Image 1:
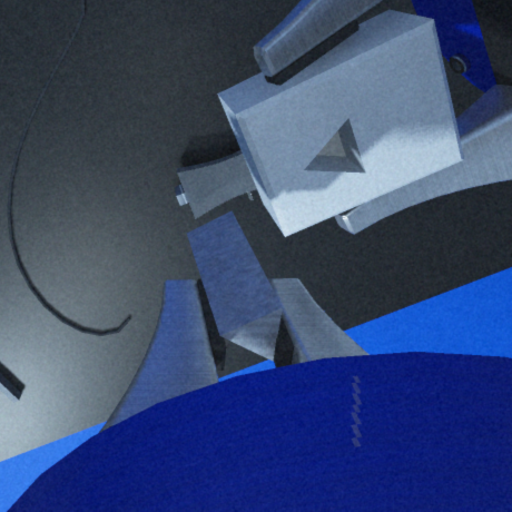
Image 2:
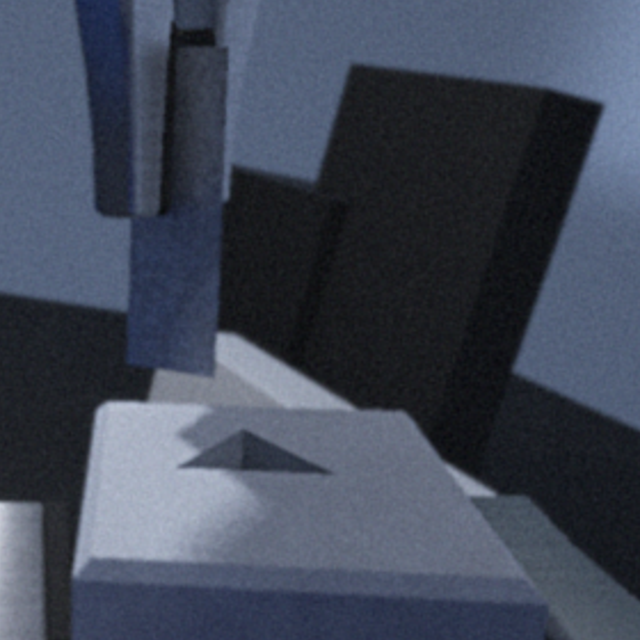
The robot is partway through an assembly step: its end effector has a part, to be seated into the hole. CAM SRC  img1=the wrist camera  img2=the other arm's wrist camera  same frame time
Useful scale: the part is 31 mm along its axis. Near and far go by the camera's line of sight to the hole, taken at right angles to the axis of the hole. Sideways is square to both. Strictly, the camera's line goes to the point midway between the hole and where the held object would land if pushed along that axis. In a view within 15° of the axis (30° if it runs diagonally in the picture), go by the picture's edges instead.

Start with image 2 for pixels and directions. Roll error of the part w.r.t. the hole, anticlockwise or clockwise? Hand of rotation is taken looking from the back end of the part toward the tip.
Clockwise
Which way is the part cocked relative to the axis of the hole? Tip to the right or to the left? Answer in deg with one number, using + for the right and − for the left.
0
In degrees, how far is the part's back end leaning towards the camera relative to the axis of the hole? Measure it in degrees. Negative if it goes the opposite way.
0
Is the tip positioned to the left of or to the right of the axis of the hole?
Left
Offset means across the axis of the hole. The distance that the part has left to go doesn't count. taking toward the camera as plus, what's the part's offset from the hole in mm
-25 mm
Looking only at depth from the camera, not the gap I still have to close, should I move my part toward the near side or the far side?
Toward the near side.
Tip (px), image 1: (215, 233)
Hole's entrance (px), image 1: (339, 154)
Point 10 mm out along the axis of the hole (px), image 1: (364, 175)
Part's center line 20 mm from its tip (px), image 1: (240, 292)
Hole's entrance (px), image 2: (250, 455)
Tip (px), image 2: (182, 364)
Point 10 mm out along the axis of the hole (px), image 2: (257, 328)
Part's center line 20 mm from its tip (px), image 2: (189, 161)
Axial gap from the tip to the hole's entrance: 0 mm
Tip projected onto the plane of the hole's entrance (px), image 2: (182, 366)
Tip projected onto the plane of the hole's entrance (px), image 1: (214, 232)
